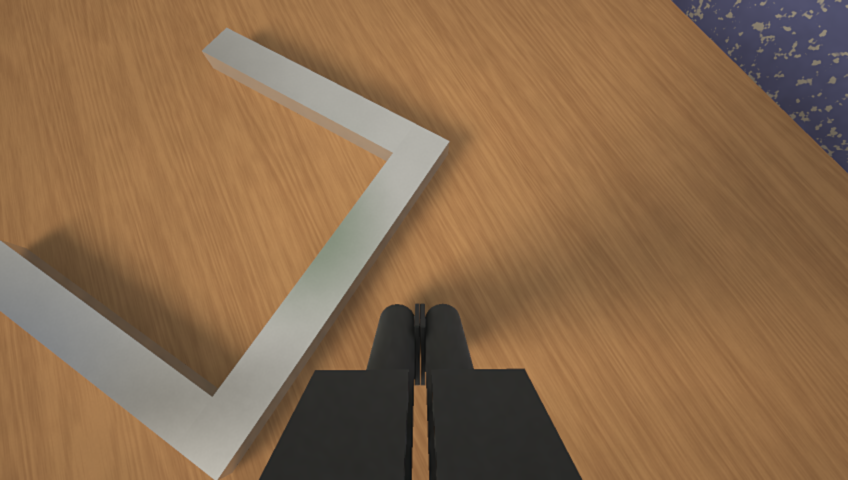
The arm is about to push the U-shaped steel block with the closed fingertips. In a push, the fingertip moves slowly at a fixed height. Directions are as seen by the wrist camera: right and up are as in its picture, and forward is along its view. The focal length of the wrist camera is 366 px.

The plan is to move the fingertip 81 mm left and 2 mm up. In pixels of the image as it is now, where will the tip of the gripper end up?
(213, 324)

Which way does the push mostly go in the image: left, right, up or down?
left

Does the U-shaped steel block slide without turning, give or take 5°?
No

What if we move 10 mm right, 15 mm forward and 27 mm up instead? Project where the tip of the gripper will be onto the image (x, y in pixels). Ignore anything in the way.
(443, 259)

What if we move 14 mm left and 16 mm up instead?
(385, 288)
